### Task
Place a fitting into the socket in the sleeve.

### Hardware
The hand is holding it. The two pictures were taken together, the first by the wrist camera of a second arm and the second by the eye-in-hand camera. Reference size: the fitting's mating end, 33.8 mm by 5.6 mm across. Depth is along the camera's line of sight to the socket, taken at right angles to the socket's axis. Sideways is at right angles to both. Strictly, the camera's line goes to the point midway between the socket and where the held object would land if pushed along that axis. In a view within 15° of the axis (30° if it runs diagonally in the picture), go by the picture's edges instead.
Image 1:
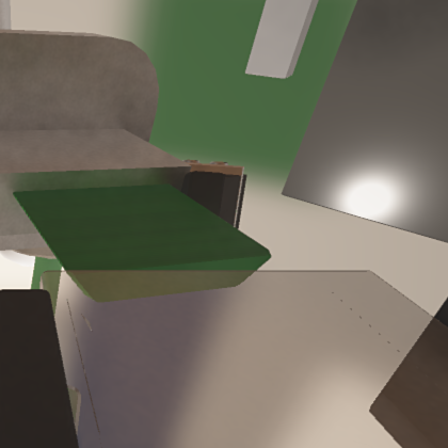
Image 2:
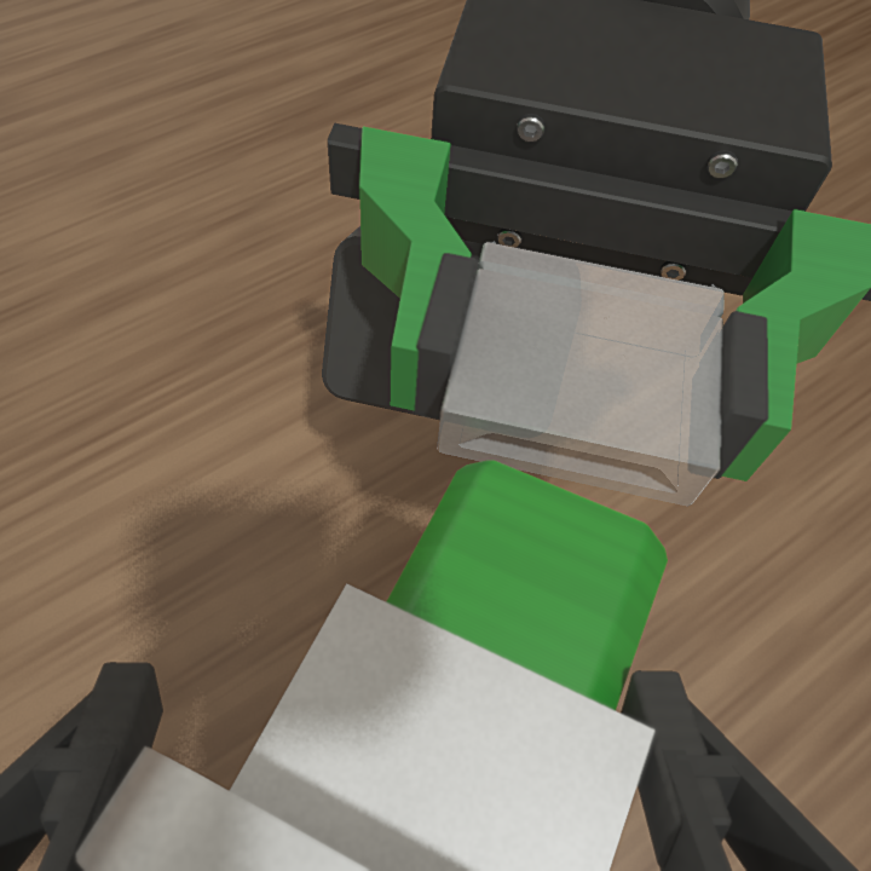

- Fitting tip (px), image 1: [174, 279]
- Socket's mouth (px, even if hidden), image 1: [194, 309]
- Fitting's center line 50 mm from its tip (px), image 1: [53, 162]
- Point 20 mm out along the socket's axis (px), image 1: [146, 234]
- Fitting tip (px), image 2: [564, 499]
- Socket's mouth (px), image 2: [570, 460]
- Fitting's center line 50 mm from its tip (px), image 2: [413, 840]
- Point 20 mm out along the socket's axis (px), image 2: [553, 582]
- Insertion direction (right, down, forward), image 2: [0.21, -0.83, 0.51]
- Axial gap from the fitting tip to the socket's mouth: 6.8 mm
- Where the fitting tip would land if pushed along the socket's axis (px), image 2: [570, 460]
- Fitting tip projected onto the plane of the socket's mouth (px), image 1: [193, 309]

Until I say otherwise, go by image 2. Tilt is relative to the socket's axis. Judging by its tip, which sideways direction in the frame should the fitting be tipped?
Left

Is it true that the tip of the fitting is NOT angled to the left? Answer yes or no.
yes

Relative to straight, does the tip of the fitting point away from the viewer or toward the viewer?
away

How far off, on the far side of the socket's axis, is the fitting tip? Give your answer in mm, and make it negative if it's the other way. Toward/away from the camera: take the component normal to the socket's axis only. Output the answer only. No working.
0.0

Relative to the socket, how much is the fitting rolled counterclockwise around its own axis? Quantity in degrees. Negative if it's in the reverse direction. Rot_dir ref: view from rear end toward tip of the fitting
3.1

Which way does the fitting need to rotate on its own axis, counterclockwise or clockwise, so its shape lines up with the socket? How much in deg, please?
Clockwise, 3.1 degrees
